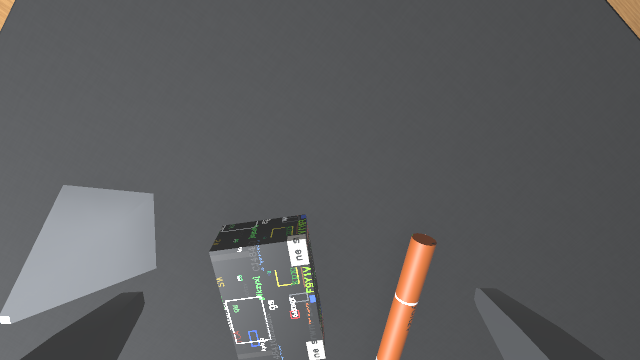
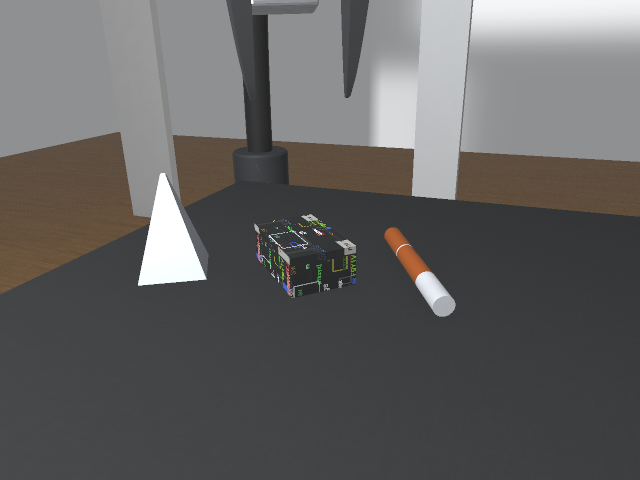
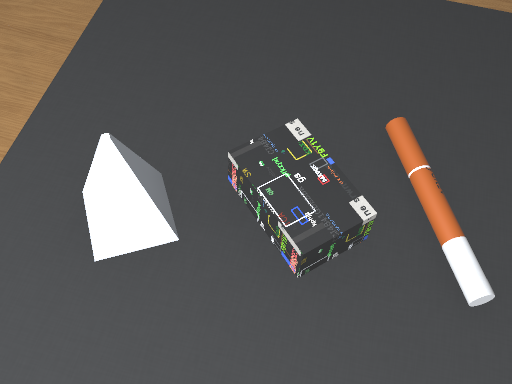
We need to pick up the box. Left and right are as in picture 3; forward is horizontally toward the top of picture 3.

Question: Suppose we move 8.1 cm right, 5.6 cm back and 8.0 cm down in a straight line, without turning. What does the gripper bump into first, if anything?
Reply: Nothing
